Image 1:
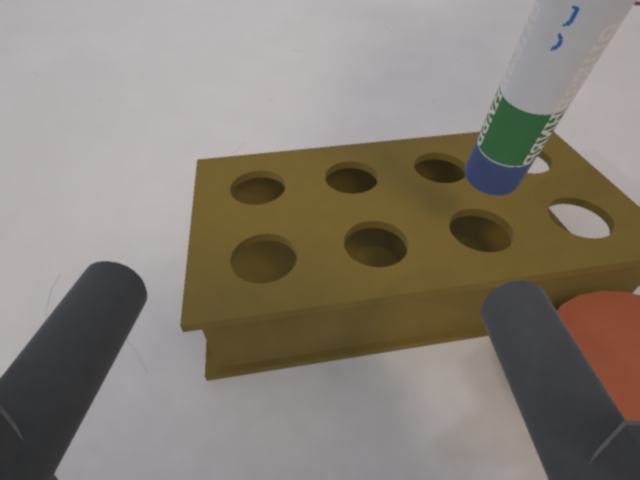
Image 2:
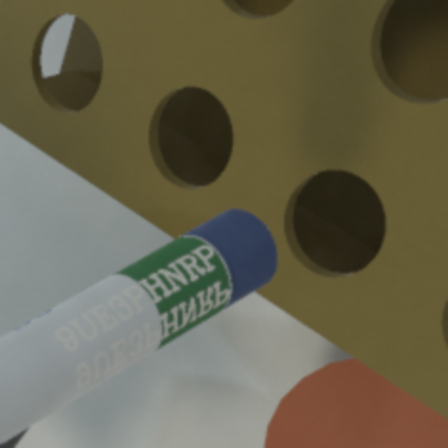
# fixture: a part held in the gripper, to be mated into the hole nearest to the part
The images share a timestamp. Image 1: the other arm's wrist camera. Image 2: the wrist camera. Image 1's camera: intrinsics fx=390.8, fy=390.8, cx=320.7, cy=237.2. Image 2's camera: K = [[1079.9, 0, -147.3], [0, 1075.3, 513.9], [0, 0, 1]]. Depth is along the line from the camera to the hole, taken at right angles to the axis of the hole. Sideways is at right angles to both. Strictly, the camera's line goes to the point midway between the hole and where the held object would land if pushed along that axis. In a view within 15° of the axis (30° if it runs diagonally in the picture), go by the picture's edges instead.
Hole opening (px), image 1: (481, 229)
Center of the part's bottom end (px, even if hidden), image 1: (490, 176)
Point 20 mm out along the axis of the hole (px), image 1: (504, 170)
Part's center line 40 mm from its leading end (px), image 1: (578, 9)
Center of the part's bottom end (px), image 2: (248, 246)
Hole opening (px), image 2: (333, 224)
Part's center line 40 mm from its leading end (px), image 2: (51, 360)
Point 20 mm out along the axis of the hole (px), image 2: (261, 256)
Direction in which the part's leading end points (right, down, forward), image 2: [0.82, -0.49, 0.30]
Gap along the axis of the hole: 18.8 mm
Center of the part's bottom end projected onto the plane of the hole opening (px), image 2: (315, 217)
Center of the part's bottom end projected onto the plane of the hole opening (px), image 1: (470, 231)

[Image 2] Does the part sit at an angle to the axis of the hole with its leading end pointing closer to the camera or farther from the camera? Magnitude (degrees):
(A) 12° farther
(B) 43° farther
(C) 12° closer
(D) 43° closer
C

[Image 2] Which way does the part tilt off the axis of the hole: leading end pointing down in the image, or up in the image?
Up

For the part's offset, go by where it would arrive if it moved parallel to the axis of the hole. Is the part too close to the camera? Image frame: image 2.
No.

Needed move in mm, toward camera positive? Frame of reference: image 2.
2.4 mm

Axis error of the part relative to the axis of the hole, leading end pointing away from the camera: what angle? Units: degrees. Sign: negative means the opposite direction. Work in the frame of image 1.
12
